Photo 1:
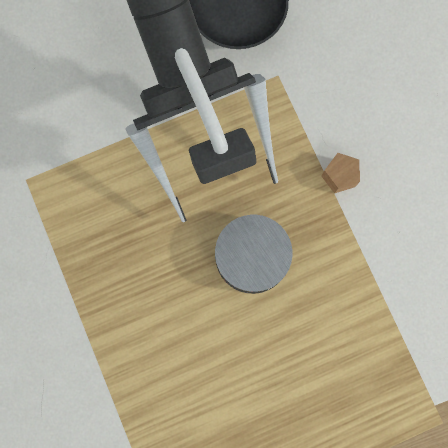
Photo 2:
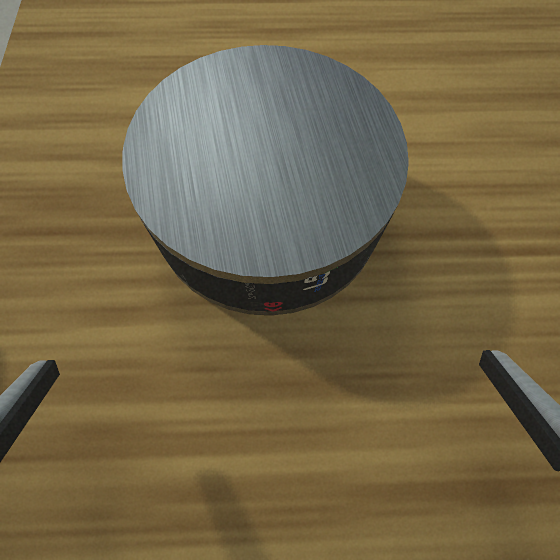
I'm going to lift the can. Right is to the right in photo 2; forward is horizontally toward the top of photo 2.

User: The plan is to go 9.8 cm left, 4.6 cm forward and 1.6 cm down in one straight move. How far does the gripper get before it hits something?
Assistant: About 4.9 cm
